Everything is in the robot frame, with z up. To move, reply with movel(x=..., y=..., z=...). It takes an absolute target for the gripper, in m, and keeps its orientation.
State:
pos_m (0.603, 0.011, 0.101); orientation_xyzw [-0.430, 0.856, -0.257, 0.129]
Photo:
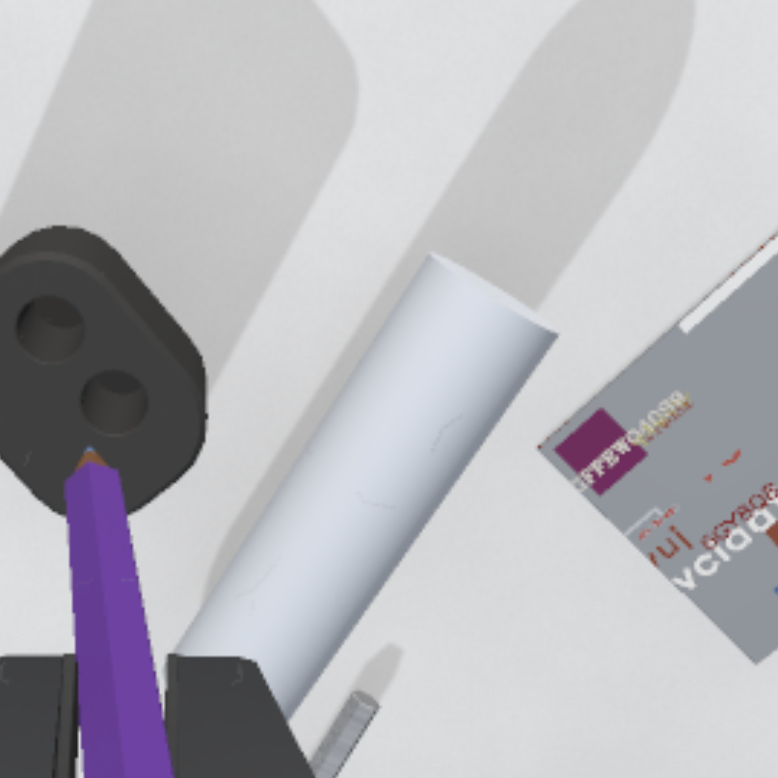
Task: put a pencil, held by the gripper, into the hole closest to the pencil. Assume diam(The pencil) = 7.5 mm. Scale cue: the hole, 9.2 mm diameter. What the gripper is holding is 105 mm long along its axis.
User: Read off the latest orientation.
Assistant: [-0.430, 0.856, -0.257, 0.129]
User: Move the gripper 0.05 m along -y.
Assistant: movel(x=0.603, y=-0.039, z=0.101)
